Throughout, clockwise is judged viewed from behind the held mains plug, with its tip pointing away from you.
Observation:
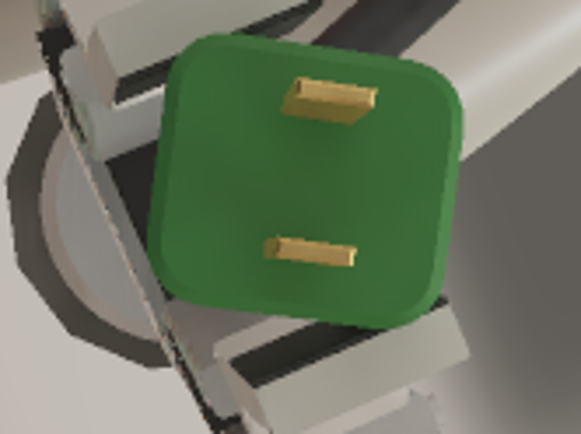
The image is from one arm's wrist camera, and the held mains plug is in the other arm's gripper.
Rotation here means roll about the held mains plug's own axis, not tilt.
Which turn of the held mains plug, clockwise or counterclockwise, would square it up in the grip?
Clockwise
